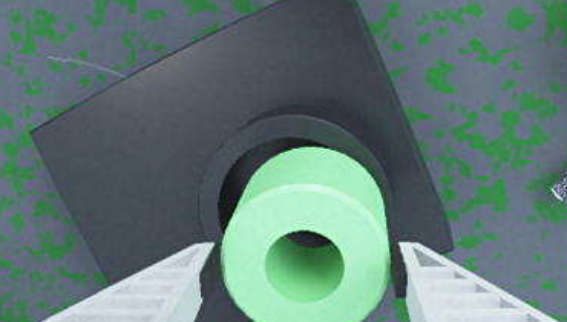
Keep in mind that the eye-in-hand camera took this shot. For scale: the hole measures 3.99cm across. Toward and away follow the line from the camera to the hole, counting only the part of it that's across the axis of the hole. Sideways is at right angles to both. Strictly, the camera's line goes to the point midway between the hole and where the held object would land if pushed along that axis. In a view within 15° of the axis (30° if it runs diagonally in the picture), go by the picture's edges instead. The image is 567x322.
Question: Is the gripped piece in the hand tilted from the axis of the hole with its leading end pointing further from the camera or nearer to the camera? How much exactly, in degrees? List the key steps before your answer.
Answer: If it were straight, the gripped piece would be seen about 20° from end-on
It's seen about 21° from end-on
Its rear end leans 21 - 20 = 1° further from the camera, so its leading end points nearer to the camera
=> 1° nearer
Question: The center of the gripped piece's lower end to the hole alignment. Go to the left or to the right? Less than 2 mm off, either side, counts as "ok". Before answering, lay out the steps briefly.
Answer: Leading end at (312, 217), hole at (293, 213)
Gap along the axis ≈ 1.8 mm
Pushed straight in, it lands at (313, 215)
Its miss has a component of 18.5 px to the right
Scale that way ≈ 3.92 px/mm
Offset = 18.5 / 3.92 = 4.7 mm
=> Left
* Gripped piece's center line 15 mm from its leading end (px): (308, 240)
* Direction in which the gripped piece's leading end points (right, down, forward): [0.04, -0.43, 0.90]
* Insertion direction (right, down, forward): [0.11, -0.38, 0.92]
